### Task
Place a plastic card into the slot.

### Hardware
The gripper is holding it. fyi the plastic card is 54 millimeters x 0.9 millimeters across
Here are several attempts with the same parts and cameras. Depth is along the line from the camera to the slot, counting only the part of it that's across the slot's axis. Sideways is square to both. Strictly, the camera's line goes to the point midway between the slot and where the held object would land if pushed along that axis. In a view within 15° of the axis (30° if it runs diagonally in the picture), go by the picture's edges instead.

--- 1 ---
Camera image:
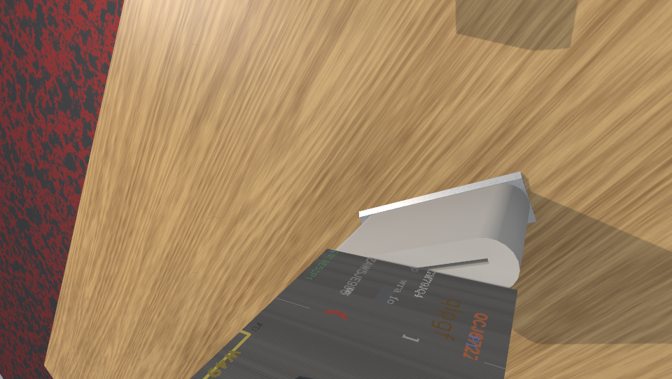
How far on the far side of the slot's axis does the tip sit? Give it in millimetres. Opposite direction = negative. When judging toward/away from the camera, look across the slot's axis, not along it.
-9.3
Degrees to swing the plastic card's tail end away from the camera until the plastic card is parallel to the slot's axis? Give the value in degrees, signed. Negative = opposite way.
0
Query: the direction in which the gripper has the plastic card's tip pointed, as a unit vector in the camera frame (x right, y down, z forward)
[0.47, -0.34, 0.81]

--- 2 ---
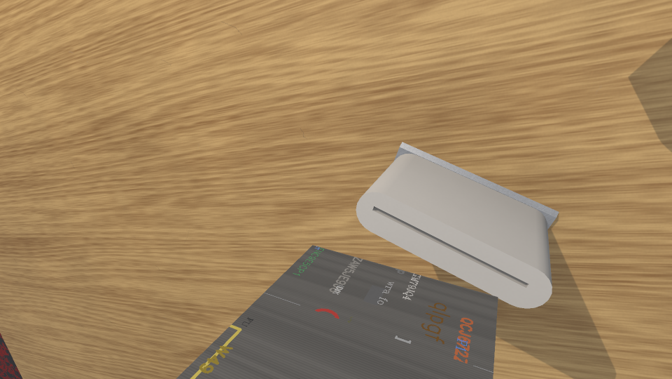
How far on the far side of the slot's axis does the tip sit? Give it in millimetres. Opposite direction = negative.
-1.2
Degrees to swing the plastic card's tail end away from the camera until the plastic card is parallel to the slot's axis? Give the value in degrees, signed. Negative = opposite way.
4
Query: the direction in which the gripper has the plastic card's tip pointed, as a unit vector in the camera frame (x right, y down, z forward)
[0.40, -0.32, 0.86]

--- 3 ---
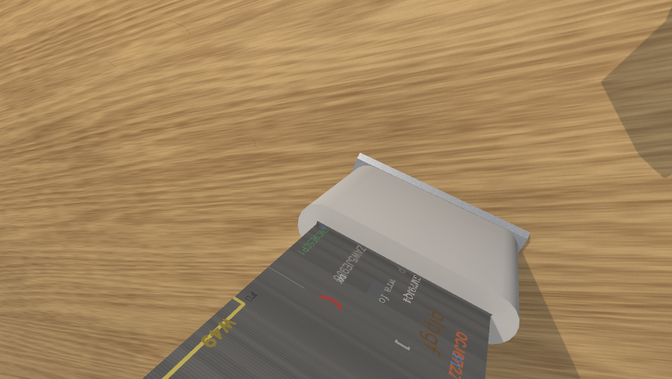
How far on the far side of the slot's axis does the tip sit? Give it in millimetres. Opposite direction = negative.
0.0
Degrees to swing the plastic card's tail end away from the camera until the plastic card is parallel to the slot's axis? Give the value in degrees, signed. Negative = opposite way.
0
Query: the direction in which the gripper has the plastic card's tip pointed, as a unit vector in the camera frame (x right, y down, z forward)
[0.40, -0.32, 0.86]

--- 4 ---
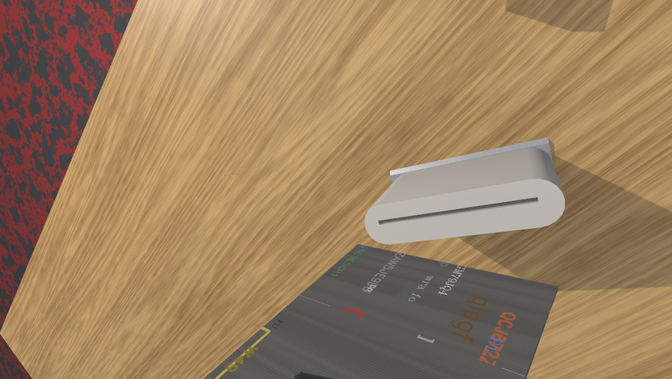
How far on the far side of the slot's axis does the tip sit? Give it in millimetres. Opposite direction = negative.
-1.3
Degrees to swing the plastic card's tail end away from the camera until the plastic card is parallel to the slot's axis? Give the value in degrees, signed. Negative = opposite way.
-10
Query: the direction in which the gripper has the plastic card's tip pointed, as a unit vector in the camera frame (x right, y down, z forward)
[0.61, -0.39, 0.69]

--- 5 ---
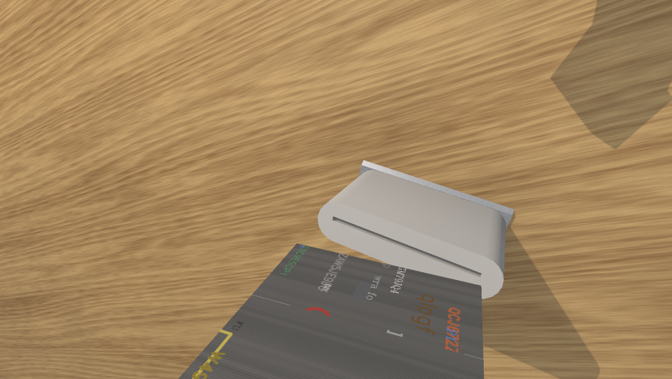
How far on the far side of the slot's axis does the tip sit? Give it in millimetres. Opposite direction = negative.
-6.2
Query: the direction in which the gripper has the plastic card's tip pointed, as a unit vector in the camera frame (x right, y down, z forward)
[0.32, -0.34, 0.88]

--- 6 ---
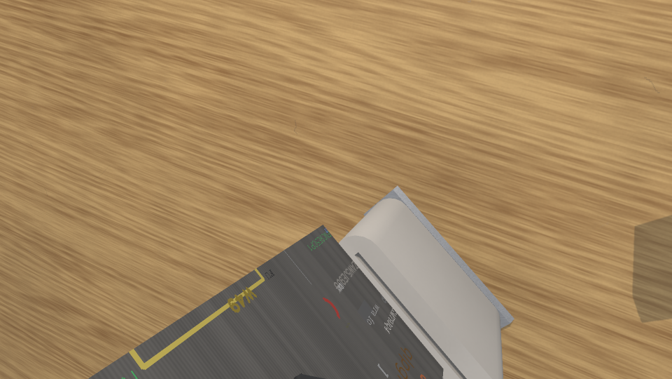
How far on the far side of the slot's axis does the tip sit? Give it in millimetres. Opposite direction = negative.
-5.2
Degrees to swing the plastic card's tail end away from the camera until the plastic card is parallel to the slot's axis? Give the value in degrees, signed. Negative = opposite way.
7
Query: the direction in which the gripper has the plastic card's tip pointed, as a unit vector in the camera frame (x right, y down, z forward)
[0.31, -0.14, 0.94]

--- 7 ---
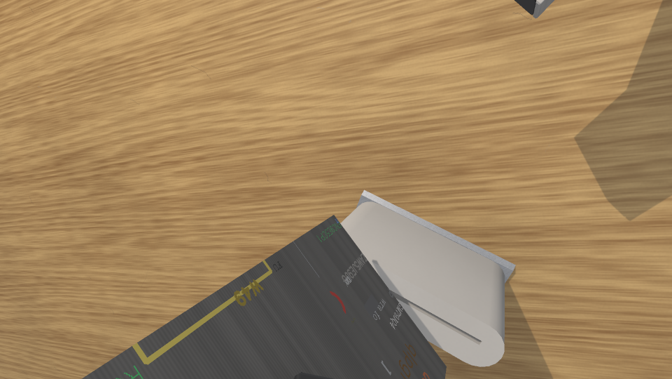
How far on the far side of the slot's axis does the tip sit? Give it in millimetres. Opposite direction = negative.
-9.1
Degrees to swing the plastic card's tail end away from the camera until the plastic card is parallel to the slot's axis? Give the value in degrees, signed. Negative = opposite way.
8
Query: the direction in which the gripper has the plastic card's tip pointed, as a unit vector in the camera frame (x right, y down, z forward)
[0.35, -0.17, 0.92]

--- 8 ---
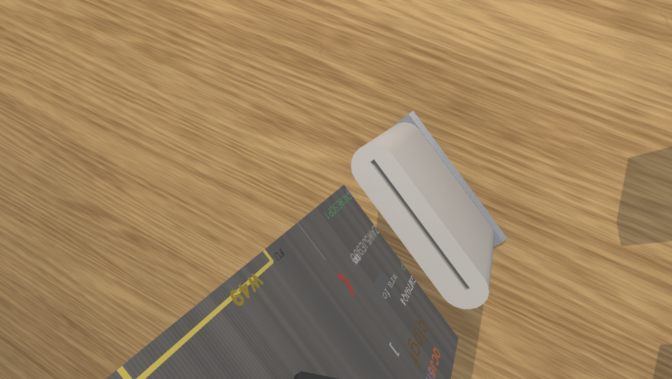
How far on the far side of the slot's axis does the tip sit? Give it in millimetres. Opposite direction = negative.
0.1
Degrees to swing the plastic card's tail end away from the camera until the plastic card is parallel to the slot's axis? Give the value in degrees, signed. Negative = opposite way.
0
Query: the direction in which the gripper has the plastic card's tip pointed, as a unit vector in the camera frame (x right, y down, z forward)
[0.40, -0.32, 0.86]
